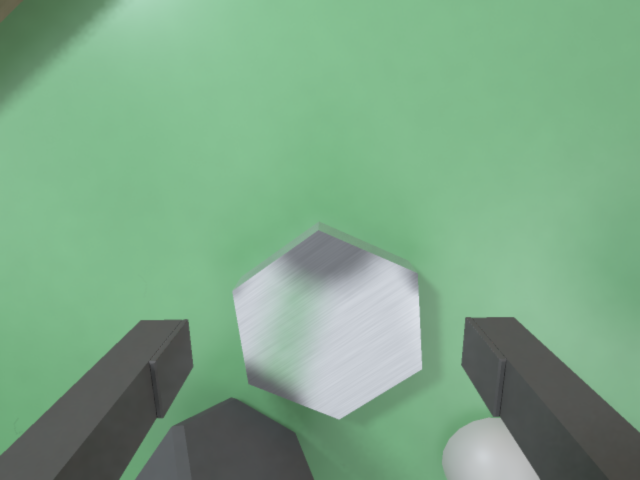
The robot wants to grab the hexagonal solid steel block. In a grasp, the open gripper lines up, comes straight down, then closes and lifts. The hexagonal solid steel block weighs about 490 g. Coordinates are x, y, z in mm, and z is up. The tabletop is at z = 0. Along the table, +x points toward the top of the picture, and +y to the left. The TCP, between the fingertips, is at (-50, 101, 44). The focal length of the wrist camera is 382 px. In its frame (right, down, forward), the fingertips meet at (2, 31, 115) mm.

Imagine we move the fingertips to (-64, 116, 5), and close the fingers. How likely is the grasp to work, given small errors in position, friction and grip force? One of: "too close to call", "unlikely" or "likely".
unlikely

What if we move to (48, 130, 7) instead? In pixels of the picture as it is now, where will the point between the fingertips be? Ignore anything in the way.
(240, 23)
